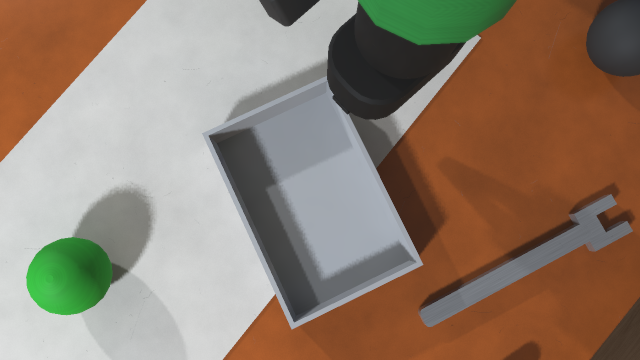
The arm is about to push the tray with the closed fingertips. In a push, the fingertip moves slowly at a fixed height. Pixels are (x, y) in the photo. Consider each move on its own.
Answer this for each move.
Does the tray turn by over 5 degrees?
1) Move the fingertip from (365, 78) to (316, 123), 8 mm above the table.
Yes.
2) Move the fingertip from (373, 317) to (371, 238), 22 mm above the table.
Yes.
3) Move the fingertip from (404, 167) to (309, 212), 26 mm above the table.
Yes.
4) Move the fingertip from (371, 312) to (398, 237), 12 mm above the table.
Yes.
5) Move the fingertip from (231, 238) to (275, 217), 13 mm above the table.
No.
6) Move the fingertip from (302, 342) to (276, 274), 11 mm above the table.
Yes.
